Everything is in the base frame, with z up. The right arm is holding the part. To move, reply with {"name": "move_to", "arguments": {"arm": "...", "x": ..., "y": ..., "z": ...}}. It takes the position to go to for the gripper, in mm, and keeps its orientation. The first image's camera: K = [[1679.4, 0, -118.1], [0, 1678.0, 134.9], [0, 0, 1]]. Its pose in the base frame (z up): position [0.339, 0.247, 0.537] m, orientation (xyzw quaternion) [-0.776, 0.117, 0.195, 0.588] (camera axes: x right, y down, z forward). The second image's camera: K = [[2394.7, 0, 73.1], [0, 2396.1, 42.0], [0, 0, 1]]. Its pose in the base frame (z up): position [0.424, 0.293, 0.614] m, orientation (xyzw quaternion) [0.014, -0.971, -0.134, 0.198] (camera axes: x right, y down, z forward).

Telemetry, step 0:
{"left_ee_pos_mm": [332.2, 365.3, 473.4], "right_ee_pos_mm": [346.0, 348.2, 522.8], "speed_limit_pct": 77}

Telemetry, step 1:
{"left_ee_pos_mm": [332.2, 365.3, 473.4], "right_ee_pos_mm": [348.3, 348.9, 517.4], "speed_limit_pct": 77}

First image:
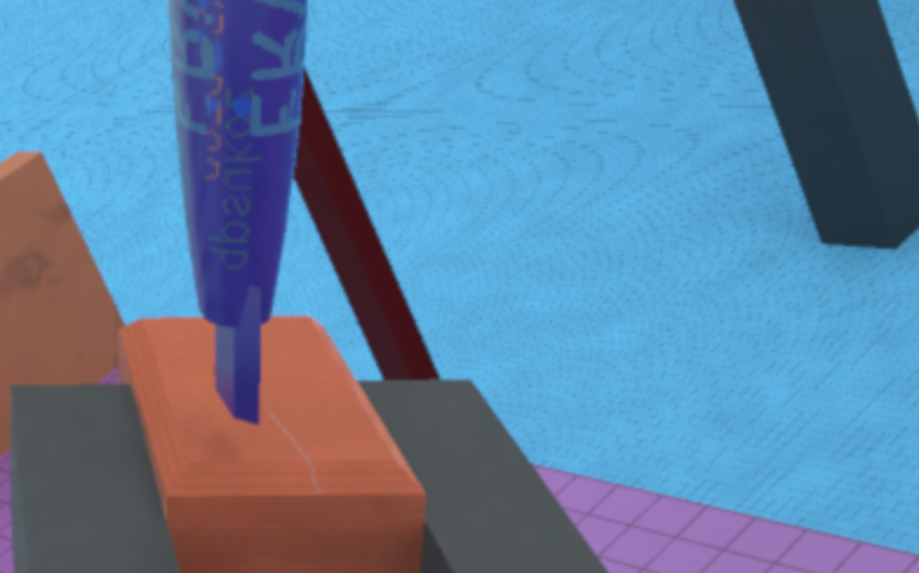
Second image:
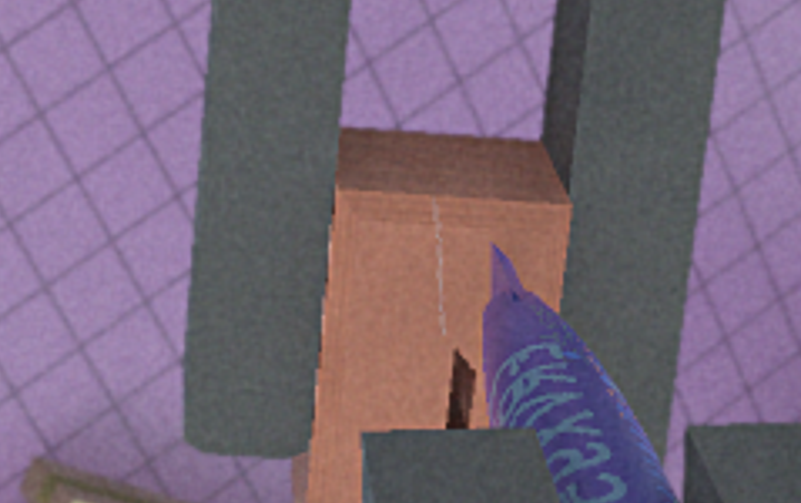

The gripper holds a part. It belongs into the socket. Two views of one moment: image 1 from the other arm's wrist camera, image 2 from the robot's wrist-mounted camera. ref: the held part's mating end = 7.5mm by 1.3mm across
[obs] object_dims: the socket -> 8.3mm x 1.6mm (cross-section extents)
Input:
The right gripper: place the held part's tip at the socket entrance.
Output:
{"name": "move_to", "arguments": {"arm": "right", "x": 348.2, "y": 358.4, "z": 514.4}}

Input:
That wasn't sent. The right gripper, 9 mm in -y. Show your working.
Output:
Now at [348.3, 348.9, 517.4]
Move by [0.0, -9.0, 0.0]
x: 348.3 + 0.0 = 348.3
y: 348.9 - 9.0 = 339.9
z: 517.4 + 0.0 = 517.4
Answer: {"name": "move_to", "arguments": {"arm": "right", "x": 348.3, "y": 339.9, "z": 517.4}}

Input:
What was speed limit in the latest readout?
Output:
77%
